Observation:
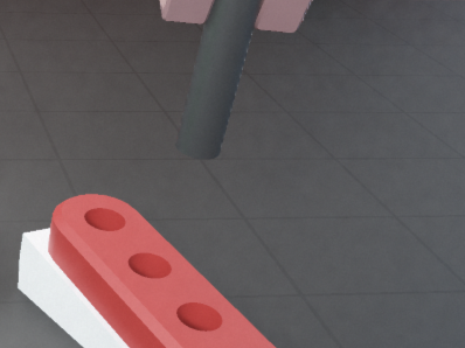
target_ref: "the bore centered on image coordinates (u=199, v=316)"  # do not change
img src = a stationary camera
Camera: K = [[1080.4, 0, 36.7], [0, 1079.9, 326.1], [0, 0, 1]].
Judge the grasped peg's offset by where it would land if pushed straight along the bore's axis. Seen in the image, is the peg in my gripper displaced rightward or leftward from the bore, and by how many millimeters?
Leftward, 8.4 mm
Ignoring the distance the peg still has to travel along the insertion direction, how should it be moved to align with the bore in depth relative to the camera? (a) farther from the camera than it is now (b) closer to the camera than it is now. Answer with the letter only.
a
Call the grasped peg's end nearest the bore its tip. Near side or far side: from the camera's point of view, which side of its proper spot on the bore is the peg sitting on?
Near side
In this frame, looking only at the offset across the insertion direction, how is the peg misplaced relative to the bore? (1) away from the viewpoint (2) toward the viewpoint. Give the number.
2
